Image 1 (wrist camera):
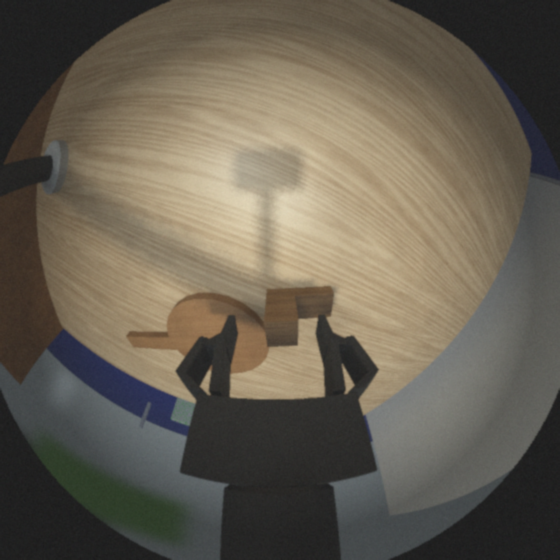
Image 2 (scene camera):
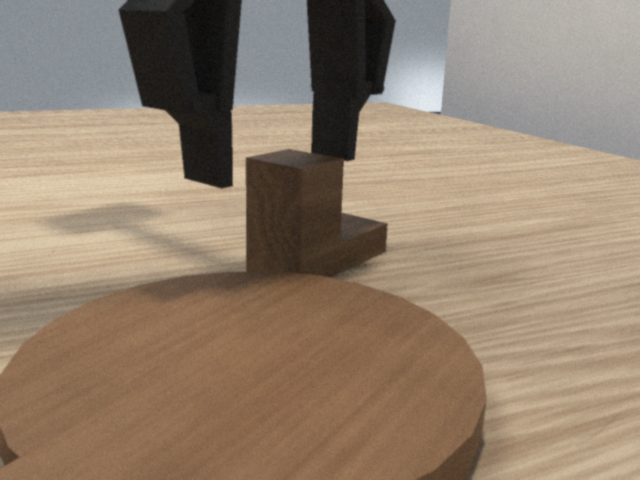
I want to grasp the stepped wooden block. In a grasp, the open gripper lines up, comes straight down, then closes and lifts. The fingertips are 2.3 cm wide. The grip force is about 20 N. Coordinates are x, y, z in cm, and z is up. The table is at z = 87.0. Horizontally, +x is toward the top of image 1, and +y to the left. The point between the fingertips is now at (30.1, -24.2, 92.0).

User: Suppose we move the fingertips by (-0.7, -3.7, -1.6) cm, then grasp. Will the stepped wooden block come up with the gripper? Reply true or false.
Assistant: false
